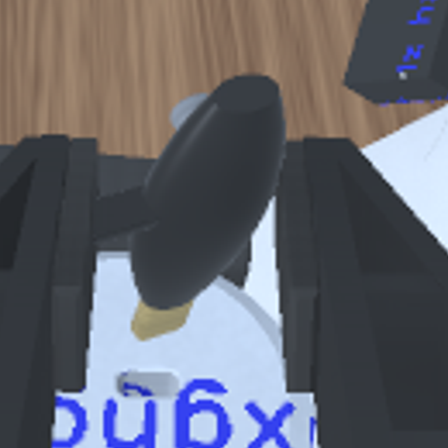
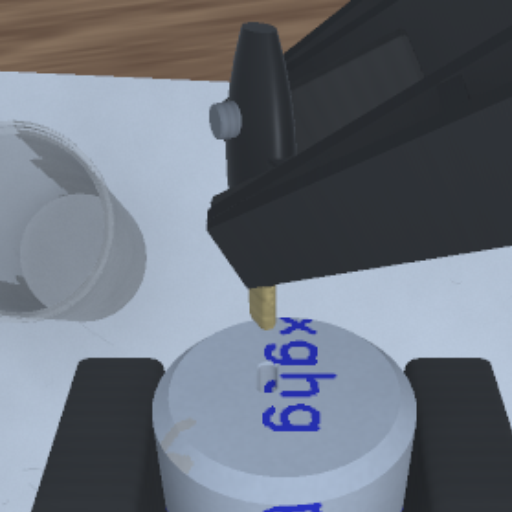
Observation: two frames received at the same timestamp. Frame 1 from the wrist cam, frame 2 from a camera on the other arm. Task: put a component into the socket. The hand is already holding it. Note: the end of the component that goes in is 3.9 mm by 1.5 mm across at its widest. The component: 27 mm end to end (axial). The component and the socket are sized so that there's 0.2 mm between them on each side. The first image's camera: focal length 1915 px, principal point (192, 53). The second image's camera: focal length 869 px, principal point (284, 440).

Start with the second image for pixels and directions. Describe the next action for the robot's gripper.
Swing the component's rear end 10° toward the camera, pivoting on its leading end. Twist it 26° clockwise, as seen from its rear end. Then slide it straight in.
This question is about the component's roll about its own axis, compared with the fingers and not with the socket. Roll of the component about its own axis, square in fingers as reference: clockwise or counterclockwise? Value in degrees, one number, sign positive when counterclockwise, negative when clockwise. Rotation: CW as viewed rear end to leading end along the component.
26
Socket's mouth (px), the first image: (147, 382)
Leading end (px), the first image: (156, 327)
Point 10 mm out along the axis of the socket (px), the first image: (150, 309)
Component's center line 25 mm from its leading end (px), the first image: (239, 111)
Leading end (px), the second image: (262, 321)
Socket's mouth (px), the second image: (267, 377)
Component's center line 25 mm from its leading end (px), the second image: (259, 51)
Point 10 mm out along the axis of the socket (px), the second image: (266, 299)
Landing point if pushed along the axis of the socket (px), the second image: (263, 374)
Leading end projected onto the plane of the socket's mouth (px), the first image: (154, 377)
